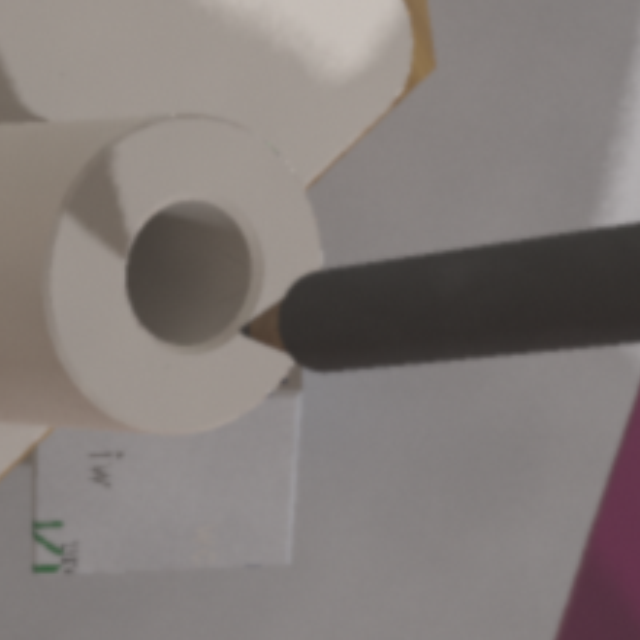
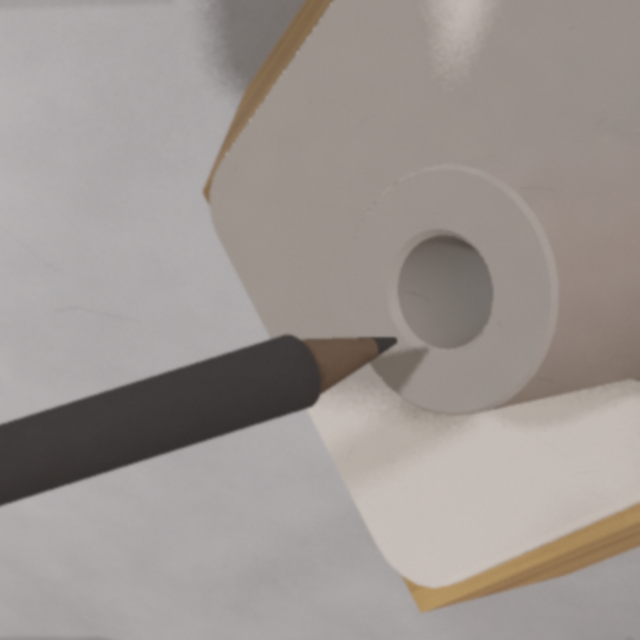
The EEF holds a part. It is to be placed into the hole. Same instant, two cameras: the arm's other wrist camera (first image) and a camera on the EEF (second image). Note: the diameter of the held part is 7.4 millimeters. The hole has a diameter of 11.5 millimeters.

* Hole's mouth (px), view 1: (196, 272)
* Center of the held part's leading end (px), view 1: (243, 331)
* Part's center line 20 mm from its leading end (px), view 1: (409, 310)
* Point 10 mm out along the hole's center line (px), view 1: (284, 273)
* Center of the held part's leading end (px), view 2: (394, 340)
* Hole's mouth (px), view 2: (437, 293)
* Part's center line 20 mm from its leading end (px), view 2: (200, 401)
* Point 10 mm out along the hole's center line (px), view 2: (351, 310)
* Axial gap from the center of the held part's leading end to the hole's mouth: 8.8 mm
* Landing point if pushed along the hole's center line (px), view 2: (472, 324)
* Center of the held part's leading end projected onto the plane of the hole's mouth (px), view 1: (165, 329)

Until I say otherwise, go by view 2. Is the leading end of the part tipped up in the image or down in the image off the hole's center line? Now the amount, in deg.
6 deg up

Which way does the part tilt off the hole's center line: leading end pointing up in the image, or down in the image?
Up

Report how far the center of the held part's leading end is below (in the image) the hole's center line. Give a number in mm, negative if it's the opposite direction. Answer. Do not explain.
3.7

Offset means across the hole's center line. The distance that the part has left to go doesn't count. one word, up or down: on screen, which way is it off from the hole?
down

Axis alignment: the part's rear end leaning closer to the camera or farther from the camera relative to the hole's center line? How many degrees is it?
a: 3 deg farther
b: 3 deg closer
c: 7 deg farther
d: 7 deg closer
c

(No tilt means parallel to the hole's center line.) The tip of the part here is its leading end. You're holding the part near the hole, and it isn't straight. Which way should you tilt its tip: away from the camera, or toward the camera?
away

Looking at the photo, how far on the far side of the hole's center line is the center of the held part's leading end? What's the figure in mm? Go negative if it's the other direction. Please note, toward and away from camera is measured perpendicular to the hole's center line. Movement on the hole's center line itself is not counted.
-3.4

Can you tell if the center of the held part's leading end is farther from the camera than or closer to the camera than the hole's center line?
Closer
